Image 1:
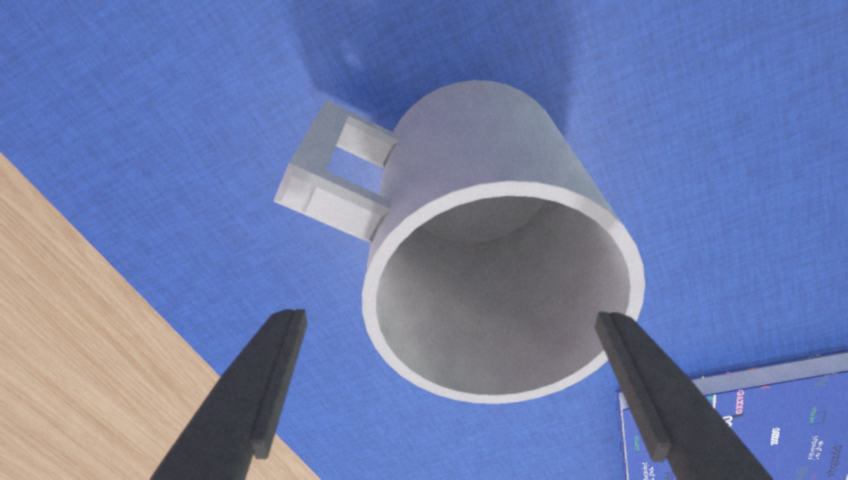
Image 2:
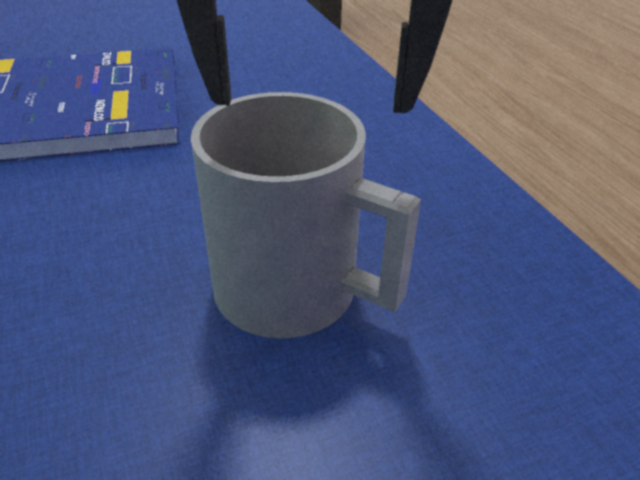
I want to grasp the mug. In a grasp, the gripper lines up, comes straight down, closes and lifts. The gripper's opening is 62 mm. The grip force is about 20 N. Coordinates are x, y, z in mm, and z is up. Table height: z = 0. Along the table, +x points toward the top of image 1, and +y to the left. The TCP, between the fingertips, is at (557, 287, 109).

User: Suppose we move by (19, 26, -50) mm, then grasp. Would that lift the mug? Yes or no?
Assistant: No
